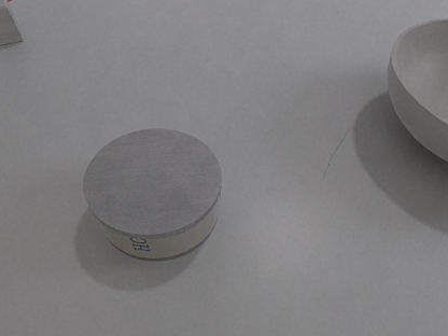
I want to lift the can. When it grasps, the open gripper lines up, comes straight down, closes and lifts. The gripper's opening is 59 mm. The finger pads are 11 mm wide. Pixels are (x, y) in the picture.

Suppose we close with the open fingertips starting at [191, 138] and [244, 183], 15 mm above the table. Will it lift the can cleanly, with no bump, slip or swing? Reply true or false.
false
